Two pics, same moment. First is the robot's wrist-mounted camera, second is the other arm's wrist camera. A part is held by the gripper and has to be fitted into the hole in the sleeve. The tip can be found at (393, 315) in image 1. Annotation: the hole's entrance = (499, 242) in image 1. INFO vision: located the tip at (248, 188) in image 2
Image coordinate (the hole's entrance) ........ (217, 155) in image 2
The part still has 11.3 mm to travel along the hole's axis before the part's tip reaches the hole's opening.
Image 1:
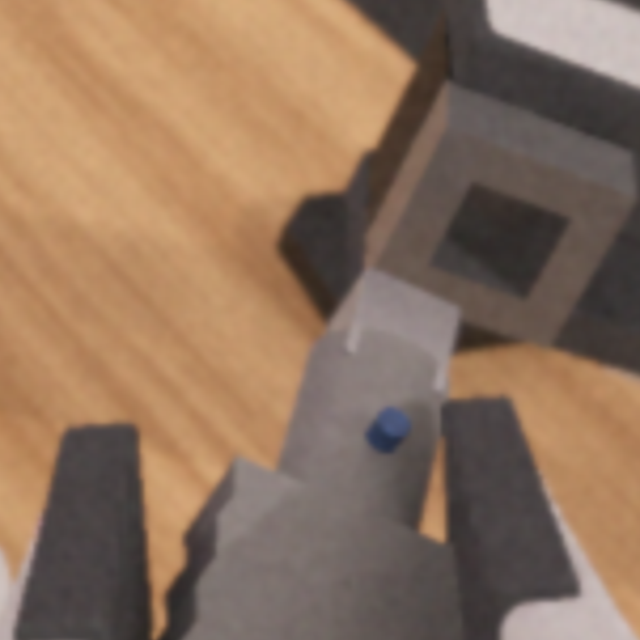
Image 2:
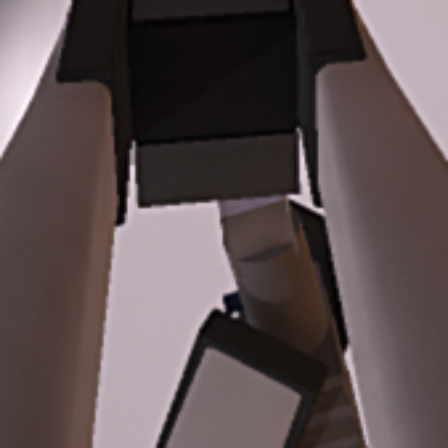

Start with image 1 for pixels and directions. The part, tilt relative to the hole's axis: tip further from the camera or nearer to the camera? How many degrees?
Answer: 9 deg nearer
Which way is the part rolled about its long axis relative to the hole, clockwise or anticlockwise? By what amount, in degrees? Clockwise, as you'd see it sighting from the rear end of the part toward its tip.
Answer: 3 deg clockwise
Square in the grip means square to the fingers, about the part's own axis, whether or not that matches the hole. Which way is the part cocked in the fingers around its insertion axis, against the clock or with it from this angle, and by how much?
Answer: With the clock, 25°
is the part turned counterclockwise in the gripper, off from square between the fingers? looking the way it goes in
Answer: no
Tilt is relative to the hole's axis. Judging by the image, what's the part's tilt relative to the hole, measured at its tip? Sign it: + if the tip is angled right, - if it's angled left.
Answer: 9°
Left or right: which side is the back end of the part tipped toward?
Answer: Left
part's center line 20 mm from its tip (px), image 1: (350, 489)
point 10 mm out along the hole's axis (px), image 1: (503, 305)
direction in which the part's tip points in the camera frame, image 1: [0.10, -0.68, 0.73]
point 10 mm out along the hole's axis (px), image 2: (220, 222)
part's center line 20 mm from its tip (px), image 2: (281, 296)
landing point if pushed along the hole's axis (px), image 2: (245, 114)
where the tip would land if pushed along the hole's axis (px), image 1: (395, 243)
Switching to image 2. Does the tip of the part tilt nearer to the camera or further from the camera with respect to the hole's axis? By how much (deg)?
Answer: 5 deg nearer
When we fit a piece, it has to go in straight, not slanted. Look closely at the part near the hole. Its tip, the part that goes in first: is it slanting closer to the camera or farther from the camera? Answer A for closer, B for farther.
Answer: A
